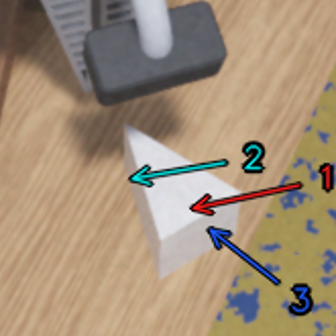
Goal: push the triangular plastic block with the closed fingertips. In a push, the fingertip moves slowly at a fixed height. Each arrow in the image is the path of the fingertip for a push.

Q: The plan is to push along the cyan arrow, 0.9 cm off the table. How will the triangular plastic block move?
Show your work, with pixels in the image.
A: The push goes from [225, 162] to [132, 178].
In the image, it goes mostly left.
The center of mass is at [173, 205]. Projected to the push's height, it's at [173, 216].
The push's line passes above the center of mass.
Pushing left, above the center of mass, turns it counterclockwise.
Answer: It slides, and turns counterclockwise by about 30° (seen from above).
